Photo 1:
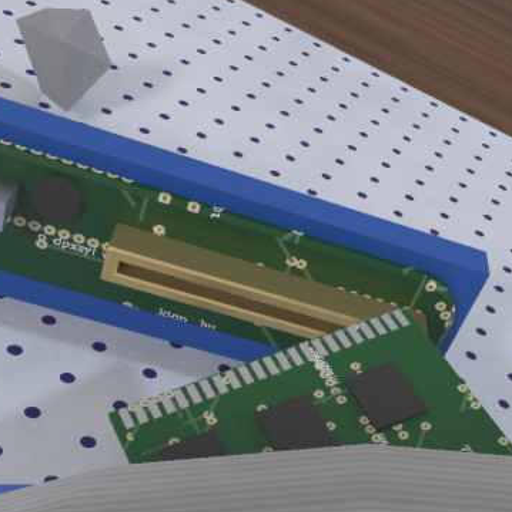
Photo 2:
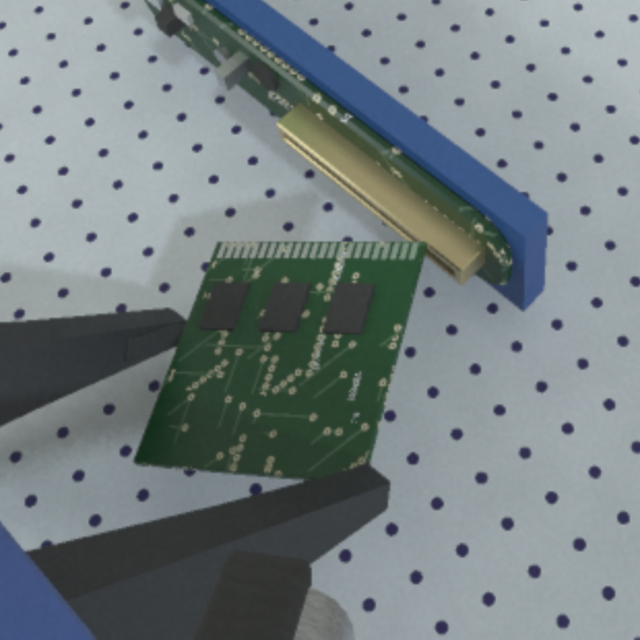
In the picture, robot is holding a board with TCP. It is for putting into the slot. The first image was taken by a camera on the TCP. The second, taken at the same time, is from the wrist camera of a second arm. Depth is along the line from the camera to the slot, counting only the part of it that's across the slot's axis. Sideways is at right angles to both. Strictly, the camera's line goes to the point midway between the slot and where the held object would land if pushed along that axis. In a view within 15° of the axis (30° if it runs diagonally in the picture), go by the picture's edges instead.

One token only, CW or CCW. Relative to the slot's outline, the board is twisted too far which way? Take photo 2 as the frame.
CCW
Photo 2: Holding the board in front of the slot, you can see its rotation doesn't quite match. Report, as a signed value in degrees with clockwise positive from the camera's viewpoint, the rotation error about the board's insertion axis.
-20.5 degrees
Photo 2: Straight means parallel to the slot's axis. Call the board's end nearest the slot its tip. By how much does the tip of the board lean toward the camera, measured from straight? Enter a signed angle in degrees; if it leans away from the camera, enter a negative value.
-15.6°
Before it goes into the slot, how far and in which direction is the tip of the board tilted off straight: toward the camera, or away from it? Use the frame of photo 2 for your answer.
15.6° away from the camera
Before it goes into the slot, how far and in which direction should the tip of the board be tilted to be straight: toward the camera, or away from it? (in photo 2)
15.6° toward the camera
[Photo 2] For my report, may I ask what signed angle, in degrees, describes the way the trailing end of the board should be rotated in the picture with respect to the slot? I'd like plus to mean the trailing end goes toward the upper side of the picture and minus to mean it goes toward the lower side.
+25.4°
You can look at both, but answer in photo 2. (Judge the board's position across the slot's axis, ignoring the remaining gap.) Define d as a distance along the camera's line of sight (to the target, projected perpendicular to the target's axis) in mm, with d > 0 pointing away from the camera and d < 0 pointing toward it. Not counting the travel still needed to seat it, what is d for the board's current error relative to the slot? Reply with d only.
-1
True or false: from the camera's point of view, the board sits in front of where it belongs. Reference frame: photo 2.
True
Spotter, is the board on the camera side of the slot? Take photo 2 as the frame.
Yes
